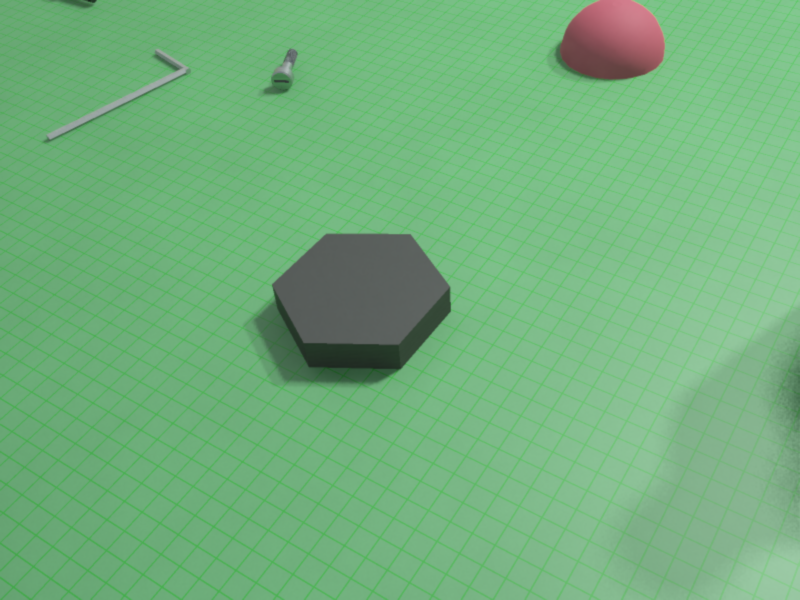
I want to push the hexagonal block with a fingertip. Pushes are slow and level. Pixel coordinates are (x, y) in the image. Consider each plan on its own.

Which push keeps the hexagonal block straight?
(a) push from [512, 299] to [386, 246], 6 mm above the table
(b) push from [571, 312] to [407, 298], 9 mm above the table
(b)
